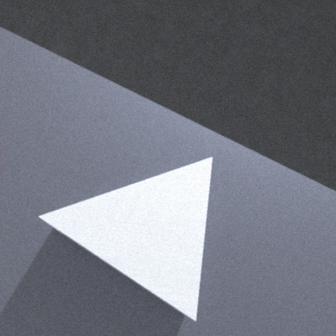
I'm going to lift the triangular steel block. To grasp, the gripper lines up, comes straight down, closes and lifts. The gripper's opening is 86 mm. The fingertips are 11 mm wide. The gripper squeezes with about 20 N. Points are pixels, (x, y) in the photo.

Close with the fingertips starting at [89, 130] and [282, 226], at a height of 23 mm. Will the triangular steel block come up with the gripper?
No.
